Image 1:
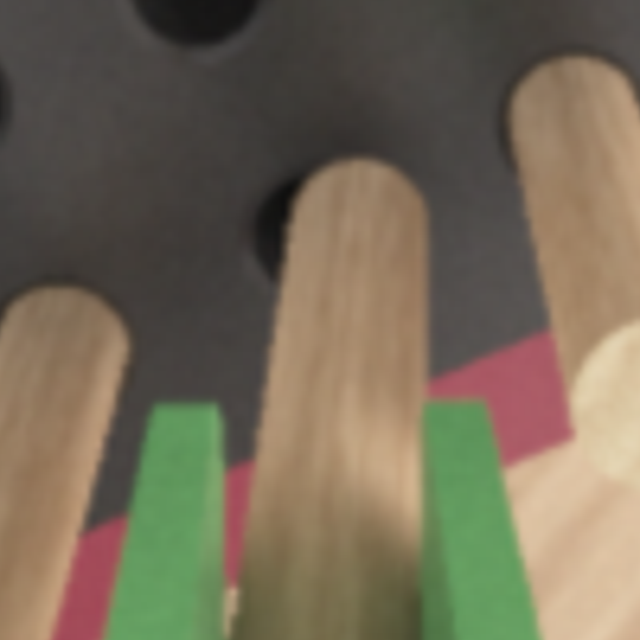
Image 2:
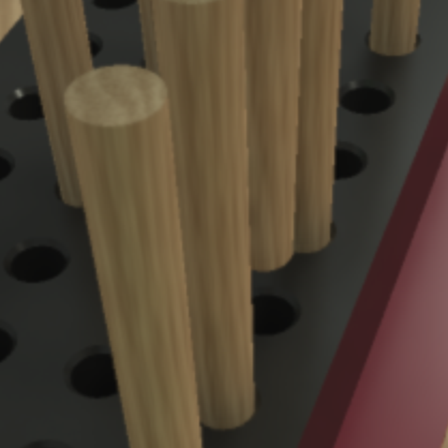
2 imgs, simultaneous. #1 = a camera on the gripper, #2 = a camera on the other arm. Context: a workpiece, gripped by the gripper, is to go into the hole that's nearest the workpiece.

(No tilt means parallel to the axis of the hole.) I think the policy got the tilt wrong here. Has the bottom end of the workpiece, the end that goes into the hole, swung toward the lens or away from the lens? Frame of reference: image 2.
away

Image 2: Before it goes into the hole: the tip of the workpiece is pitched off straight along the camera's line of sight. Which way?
Away from the lens

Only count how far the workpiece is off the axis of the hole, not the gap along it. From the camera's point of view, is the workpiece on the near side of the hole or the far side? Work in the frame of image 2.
The far side.
